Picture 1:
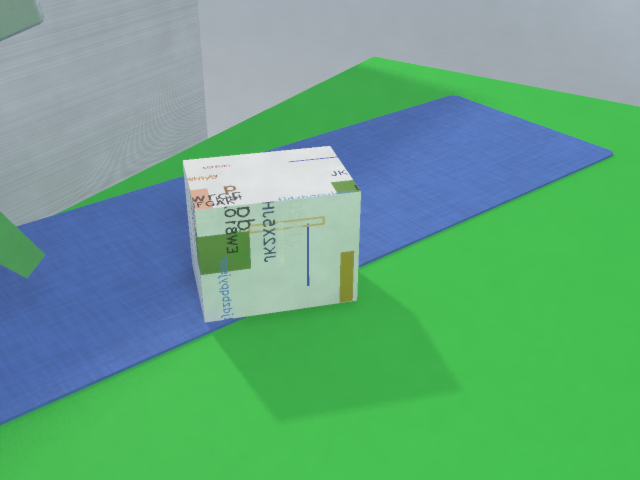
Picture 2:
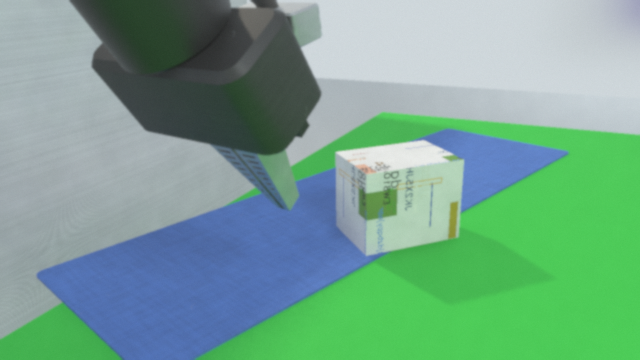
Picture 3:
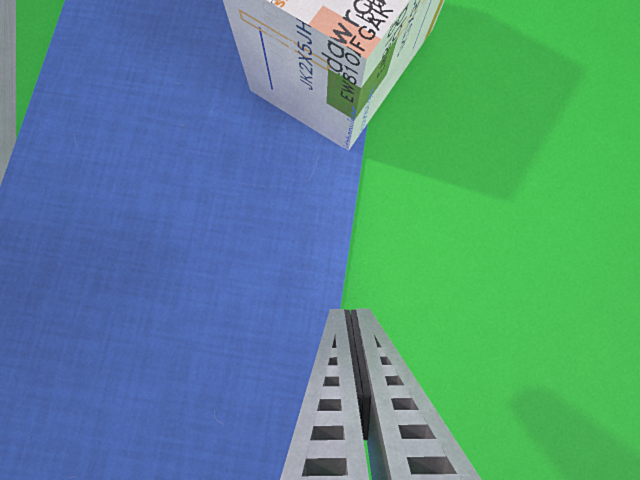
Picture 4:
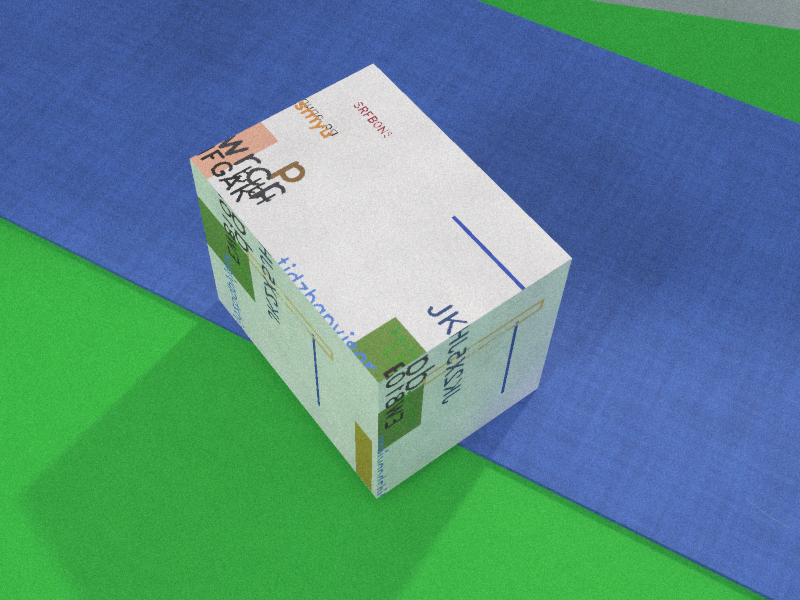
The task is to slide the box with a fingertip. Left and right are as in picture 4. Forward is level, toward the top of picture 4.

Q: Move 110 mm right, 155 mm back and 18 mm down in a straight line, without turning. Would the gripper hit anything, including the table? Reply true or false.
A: false
